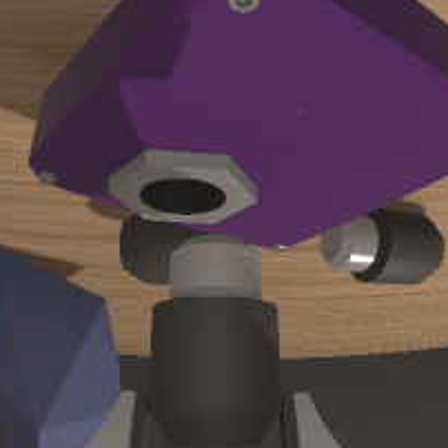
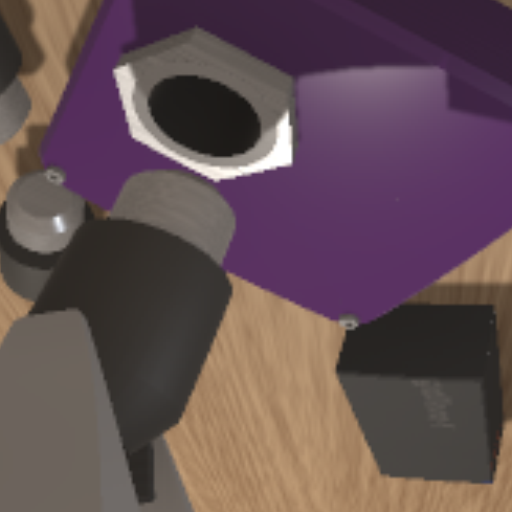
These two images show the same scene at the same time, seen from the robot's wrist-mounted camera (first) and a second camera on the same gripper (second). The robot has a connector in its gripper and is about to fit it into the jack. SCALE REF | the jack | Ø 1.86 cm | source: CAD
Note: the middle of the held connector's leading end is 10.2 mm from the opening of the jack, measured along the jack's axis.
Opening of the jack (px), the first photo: (182, 197)
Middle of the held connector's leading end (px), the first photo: (215, 245)
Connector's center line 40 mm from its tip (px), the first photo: (214, 441)
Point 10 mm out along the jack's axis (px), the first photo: (180, 241)
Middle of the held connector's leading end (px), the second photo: (185, 195)
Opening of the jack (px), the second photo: (203, 117)
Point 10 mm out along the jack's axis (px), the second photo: (181, 166)
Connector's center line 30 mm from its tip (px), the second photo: (105, 362)
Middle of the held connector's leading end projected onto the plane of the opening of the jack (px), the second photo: (206, 146)
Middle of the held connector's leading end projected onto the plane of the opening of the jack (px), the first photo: (215, 200)

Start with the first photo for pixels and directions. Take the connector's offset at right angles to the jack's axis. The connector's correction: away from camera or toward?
Toward the camera.
